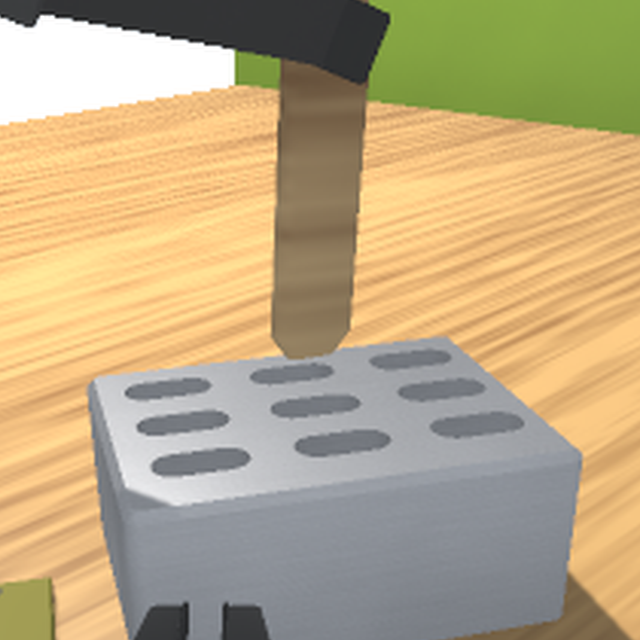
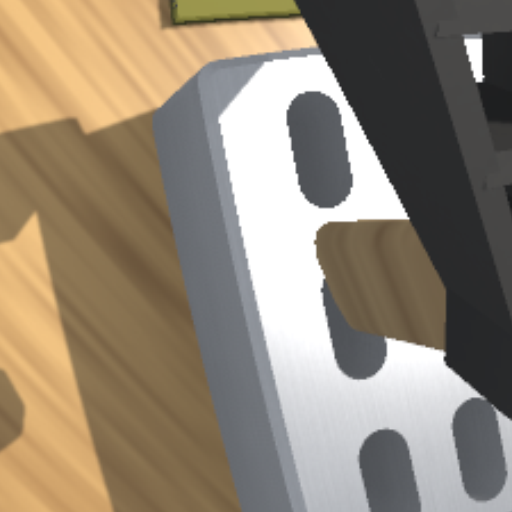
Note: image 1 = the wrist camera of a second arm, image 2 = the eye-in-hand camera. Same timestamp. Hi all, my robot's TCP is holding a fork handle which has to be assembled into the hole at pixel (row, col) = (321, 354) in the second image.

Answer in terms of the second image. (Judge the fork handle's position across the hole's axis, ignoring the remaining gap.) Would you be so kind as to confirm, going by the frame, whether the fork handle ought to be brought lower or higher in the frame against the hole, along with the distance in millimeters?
Lower, 7 mm
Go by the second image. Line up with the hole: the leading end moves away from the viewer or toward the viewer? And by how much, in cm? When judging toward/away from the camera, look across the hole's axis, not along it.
away, 1.4 cm
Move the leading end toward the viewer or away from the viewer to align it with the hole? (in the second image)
away
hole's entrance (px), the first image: (342, 442)
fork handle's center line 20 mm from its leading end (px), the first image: (315, 241)
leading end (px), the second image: (335, 275)
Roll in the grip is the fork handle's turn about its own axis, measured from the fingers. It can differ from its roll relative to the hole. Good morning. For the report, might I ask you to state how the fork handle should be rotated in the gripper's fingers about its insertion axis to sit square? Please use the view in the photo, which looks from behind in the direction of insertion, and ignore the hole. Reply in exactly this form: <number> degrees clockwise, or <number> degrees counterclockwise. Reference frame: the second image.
13 degrees clockwise
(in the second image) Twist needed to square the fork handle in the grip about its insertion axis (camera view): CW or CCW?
CW
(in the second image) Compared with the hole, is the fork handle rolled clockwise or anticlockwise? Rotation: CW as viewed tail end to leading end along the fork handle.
anticlockwise
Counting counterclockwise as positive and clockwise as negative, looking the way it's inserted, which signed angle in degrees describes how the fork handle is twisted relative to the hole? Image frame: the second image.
13°
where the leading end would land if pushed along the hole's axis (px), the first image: (309, 476)
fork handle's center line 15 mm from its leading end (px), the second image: (386, 280)
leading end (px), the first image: (309, 354)
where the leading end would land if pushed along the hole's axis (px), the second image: (275, 276)
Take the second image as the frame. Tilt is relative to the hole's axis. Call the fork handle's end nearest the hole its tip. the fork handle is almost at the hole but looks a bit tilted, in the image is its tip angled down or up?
its tip is angled up.
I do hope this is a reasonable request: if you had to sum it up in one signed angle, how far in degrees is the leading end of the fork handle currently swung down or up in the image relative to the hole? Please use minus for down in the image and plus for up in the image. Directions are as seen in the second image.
+3°
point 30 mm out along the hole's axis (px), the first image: (344, 296)
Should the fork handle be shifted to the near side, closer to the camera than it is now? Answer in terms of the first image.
No
